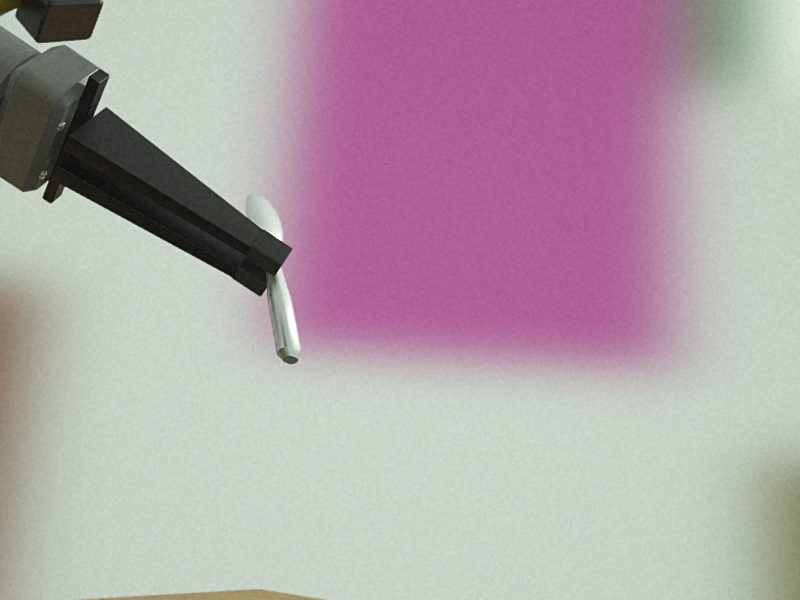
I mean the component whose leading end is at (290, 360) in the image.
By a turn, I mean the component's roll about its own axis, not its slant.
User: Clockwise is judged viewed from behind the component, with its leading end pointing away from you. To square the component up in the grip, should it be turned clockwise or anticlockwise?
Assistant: clockwise

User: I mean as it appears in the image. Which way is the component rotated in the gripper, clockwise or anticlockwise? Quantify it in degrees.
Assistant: clockwise, 17.5°

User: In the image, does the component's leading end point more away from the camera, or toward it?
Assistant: toward

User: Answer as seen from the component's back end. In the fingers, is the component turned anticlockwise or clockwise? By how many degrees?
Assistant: anticlockwise, 17.5°
